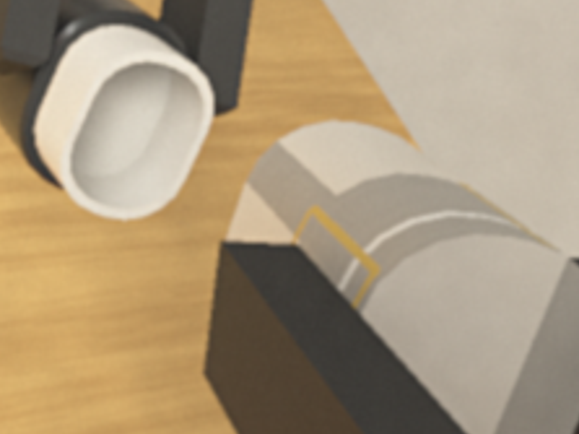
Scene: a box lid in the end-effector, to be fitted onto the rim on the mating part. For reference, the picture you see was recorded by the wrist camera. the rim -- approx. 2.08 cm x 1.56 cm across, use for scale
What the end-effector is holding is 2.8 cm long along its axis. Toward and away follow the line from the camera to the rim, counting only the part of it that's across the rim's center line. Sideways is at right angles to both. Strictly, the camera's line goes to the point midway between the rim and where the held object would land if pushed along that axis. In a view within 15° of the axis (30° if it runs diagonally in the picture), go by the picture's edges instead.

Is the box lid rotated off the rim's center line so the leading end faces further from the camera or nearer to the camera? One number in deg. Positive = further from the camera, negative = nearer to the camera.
7
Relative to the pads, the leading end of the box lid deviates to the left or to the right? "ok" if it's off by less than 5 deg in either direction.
ok
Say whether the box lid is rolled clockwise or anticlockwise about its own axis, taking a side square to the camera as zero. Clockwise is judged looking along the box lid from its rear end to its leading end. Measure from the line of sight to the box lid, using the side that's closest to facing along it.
anticlockwise
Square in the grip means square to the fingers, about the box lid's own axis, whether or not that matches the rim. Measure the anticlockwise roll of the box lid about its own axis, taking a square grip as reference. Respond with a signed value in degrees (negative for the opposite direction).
-11
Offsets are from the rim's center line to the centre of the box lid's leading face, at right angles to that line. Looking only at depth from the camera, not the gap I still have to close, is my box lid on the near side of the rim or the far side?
It's on the far side.
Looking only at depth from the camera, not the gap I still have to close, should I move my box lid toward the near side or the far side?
Toward the near side.
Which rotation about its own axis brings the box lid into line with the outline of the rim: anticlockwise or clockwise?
clockwise
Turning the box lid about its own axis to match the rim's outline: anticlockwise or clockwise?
clockwise
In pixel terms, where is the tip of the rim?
[136, 136]
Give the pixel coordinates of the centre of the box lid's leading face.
[324, 236]
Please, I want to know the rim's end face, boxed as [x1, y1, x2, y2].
[61, 51, 212, 218]
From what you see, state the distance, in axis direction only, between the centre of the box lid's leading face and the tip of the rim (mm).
24
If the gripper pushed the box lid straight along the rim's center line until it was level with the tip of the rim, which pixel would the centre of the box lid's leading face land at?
[221, 147]
